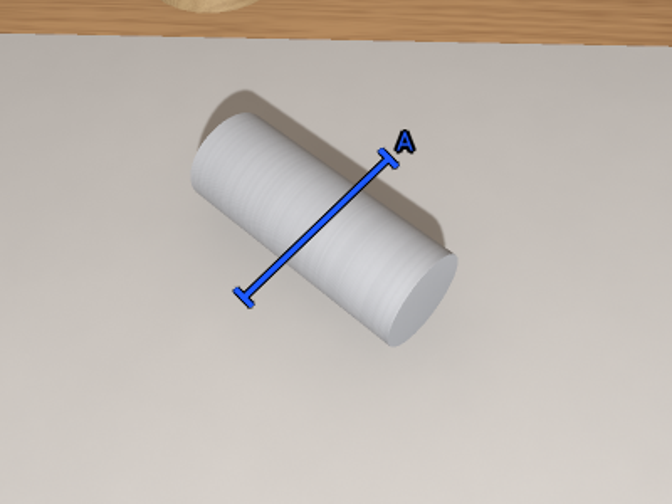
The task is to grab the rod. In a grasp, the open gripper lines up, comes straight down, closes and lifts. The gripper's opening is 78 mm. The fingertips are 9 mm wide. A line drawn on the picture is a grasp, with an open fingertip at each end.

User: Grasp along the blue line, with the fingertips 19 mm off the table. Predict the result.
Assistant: It's held firmly, and lifts cleanly.
